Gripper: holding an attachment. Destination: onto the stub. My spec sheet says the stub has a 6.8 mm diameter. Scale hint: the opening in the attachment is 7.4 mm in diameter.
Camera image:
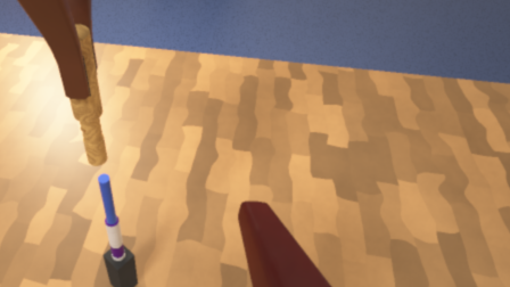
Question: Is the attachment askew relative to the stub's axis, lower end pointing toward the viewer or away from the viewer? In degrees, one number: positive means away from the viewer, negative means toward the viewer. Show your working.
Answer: Lower end at [97, 158]
30 mm back along its center line: [89, 119]
If it were straight, that would be at [89, 119]
The difference has a component of 0.2 px toward the viewer
At about 1.37 px/mm, that's 0.2 / 1.37 = 0.1 mm
Its upper end leans asin(0.1 / 30) = 0° that way
So: 0
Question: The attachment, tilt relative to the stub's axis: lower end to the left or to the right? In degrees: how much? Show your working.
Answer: Lower end at [97, 158]
30 mm back along its center line: [89, 119]
If it were straight, that would be at [89, 119]
The difference has a component of 0.2 px to the left
At about 2.05 px/mm, that's 0.2 / 2.05 = 0.1 mm
Its upper end leans asin(0.1 / 30) = 0° that way
So: 0°
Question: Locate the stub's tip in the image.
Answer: [103, 178]
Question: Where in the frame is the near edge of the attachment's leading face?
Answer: [99, 166]
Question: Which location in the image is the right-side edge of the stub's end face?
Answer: [109, 177]
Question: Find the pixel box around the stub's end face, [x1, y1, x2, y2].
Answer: [97, 173, 109, 183]
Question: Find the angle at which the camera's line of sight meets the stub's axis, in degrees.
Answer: 39
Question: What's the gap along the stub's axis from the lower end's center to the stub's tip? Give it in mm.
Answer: 15.8 mm
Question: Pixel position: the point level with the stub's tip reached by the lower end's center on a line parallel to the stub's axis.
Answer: [101, 176]
